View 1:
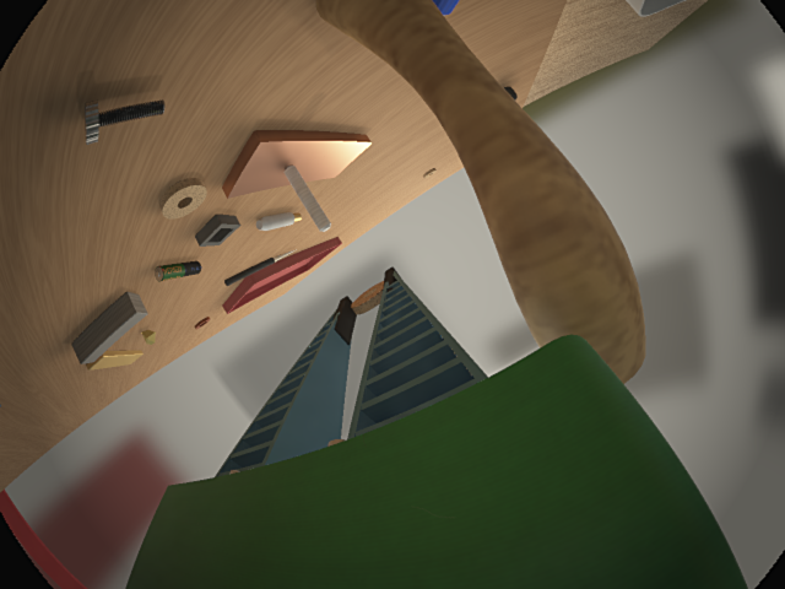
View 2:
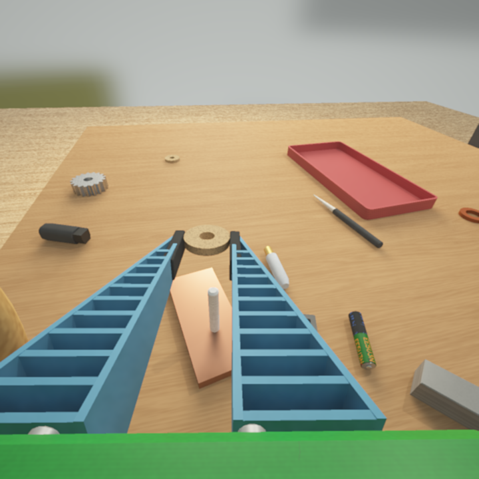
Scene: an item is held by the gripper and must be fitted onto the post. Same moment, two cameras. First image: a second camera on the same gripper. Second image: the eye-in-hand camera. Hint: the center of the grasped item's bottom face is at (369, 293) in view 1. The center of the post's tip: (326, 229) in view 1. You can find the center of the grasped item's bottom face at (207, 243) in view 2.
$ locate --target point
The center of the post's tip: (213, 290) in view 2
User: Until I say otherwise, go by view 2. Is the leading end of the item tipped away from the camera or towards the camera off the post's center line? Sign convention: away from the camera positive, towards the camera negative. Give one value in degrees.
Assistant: -7
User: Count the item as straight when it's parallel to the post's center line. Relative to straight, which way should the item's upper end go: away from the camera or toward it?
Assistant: Its upper end should go toward the camera.
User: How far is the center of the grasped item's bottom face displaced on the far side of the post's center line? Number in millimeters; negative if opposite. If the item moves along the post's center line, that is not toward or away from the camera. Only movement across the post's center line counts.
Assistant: -3
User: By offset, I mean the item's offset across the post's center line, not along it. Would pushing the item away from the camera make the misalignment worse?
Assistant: No
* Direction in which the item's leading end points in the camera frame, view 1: [-0.54, -0.80, -0.25]
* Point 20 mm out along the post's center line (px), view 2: (212, 268)
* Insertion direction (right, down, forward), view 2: [-0.03, 0.79, 0.62]
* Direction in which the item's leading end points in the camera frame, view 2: [-0.04, 0.85, 0.52]
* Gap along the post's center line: 43 mm
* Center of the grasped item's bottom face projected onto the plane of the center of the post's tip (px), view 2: (210, 293)
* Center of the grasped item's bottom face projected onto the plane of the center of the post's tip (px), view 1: (327, 227)
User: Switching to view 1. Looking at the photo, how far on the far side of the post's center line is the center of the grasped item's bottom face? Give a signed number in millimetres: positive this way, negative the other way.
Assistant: -3
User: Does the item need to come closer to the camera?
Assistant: No.
